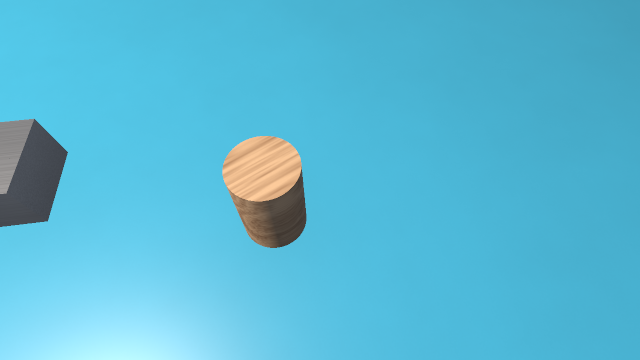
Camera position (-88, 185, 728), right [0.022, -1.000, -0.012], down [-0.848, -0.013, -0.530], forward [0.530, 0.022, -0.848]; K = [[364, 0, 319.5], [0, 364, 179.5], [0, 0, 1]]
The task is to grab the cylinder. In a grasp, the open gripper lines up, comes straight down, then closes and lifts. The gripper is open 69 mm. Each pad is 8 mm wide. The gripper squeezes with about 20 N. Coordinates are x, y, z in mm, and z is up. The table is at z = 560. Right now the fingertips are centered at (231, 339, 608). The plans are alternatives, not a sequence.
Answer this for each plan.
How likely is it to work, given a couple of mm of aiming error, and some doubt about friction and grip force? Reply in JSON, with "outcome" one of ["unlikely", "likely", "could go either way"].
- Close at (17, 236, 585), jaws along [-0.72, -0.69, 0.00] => {"outcome": "unlikely"}
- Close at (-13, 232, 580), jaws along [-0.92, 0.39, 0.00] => {"outcome": "unlikely"}
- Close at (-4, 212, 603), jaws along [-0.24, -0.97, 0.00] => {"outcome": "likely"}
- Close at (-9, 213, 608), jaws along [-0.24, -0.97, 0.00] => {"outcome": "could go either way"}
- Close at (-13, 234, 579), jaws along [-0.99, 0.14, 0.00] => {"outcome": "unlikely"}
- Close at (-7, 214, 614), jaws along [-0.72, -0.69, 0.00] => {"outcome": "unlikely"}
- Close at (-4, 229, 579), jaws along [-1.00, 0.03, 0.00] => {"outcome": "unlikely"}
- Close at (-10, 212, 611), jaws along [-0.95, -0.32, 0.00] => {"outcome": "unlikely"}
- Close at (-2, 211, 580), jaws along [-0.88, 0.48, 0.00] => {"outcome": "likely"}
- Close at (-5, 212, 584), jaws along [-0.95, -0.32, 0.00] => {"outcome": "likely"}
